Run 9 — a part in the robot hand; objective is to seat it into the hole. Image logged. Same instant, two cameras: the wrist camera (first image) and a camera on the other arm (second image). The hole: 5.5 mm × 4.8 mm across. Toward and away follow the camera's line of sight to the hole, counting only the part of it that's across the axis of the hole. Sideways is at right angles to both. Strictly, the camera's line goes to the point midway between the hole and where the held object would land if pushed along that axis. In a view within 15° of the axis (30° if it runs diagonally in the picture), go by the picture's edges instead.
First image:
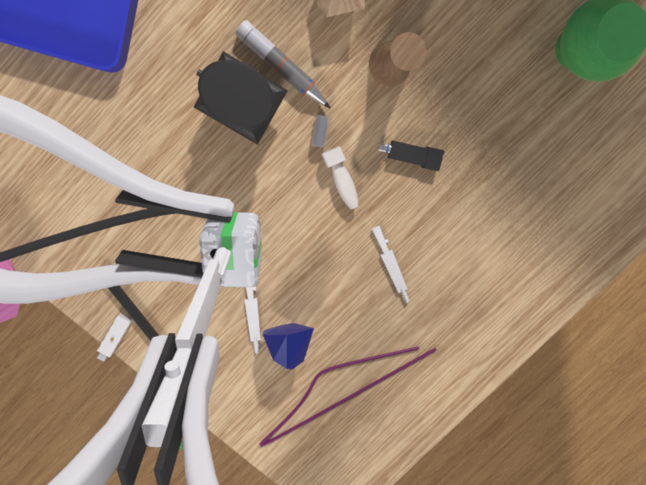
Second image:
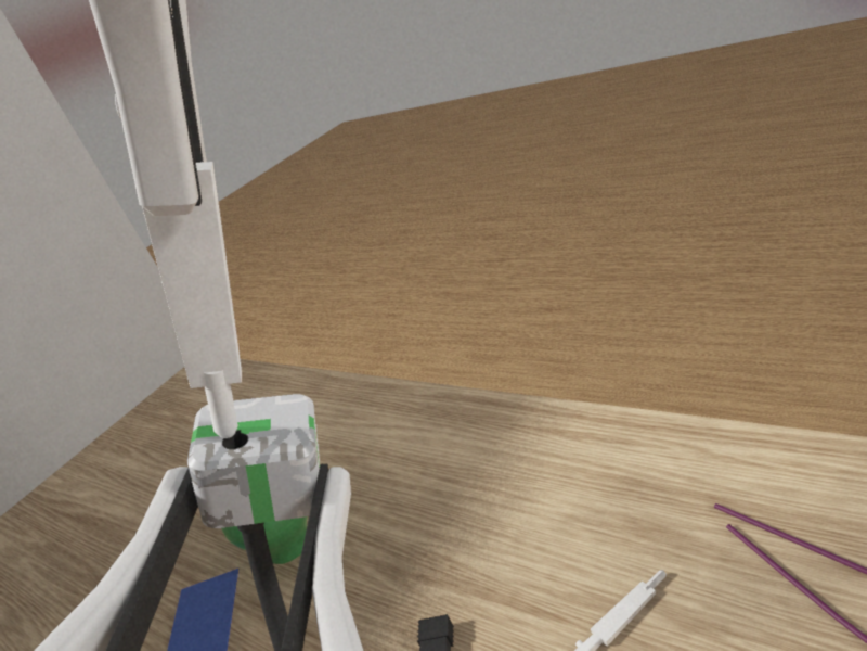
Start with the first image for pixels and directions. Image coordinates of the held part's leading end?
[223, 250]

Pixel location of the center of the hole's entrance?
[217, 254]

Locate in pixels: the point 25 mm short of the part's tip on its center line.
[207, 293]

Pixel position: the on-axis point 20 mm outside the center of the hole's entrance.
[205, 287]

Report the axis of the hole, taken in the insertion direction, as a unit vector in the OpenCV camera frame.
[0.00, -0.51, 0.86]

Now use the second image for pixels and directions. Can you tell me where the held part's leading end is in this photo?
[227, 433]

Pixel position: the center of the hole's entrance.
[235, 440]

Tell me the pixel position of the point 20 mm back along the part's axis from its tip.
[209, 346]

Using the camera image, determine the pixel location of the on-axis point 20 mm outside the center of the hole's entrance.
[218, 352]

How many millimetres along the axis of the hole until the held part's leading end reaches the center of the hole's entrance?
0.2 mm

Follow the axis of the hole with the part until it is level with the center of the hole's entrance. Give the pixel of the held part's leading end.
[227, 433]

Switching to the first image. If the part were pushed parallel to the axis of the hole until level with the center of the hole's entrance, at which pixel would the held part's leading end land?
[223, 250]

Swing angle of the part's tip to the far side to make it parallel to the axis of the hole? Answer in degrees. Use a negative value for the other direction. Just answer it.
0

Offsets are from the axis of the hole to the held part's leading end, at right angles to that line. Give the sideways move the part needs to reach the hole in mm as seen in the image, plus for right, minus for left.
-1.6 mm

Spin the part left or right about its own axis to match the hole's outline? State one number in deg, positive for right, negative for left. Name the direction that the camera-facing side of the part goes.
2

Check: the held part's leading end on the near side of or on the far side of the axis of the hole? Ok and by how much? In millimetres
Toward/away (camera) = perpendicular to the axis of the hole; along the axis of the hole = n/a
2.4 mm to the near side

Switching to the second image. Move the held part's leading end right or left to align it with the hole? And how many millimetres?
1.2 mm right

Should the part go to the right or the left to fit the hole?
It should go to the right.

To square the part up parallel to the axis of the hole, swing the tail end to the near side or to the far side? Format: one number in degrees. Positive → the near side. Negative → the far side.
-1
